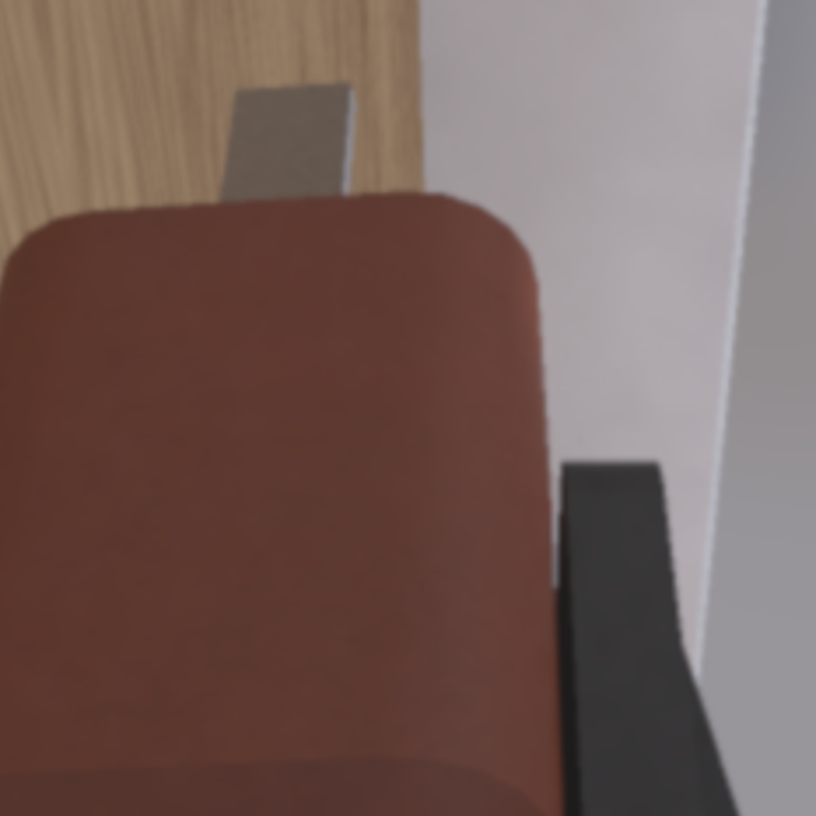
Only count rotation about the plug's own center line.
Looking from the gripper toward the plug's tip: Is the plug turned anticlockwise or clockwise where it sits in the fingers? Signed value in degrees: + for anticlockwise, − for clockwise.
+4
